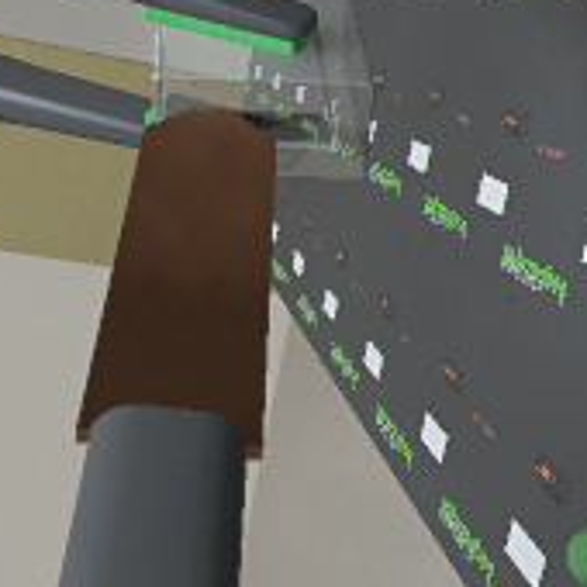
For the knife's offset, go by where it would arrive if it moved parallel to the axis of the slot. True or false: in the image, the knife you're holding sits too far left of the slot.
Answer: True
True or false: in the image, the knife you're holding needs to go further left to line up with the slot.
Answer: False
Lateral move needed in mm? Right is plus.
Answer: 7.1 mm
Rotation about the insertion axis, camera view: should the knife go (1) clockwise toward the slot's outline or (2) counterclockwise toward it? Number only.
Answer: 2
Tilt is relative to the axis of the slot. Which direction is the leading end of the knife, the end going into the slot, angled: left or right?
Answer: right
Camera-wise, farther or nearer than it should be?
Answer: Nearer
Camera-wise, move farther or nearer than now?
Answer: Farther
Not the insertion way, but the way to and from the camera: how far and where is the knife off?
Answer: 4.8 mm too close to the camera
